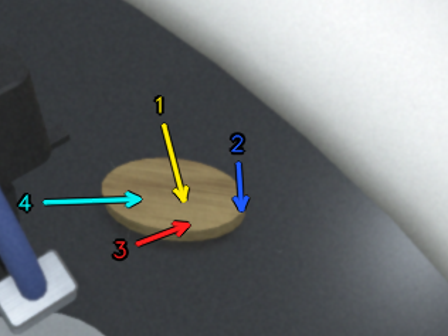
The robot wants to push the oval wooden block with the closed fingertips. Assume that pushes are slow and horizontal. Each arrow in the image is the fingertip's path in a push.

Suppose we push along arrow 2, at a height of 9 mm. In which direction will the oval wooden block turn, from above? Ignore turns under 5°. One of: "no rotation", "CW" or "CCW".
CW
